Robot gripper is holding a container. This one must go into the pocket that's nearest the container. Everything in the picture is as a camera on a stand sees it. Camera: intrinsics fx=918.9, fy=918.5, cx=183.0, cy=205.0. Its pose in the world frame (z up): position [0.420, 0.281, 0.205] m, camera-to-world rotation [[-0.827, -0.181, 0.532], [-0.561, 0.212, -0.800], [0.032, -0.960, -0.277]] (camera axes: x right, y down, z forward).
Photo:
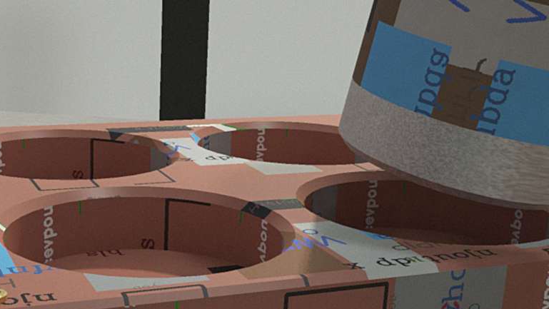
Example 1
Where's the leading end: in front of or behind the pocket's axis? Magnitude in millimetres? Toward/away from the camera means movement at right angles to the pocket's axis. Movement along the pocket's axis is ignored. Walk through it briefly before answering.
Leading end at (452, 165), pocket at (429, 202)
Gap along the axis ≈ 8.6 mm
Pushed straight in, it lands at (447, 202)
Its miss has a component of 2.1 px away from the viewer
Scale that way ≈ 1.12 px/mm
Offset = 2.1 / 1.12 = 1.9 mm
Answer: Behind, 1.9 mm
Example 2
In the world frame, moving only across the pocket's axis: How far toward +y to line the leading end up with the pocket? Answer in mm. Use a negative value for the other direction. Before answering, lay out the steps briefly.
Move to the right ≈ -4.0 mm, along [-0.95, -0.30, 0.00]
Move away from the viewer ≈ -1.9 mm, along [0.30, -0.95, 0.00]
y: -4.0 × -0.3 + -1.9 × -0.95 = 3.0 mm
Answer: +3.0
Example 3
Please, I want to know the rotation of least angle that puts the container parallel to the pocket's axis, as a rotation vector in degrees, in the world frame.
[-2, 11, 0]
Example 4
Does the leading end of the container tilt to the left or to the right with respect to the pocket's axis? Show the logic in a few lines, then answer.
Leading end at (452, 165)
30 mm back along its center line: (495, 35)
If it were straight, that would be at (467, 31)
The difference has a component of 27.6 px to the right
At about 4.84 px/mm, that's 27.6 / 4.84 = 5.7 mm
Its back end leans asin(5.7 / 30) = 11° that way, so its leading end points to the left
Answer: Left
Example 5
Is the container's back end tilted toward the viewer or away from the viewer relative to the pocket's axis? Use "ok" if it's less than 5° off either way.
ok
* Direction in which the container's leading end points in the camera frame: [-0.21, 0.92, 0.34]
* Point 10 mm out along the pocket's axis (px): (434, 160)
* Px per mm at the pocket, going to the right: 4.5
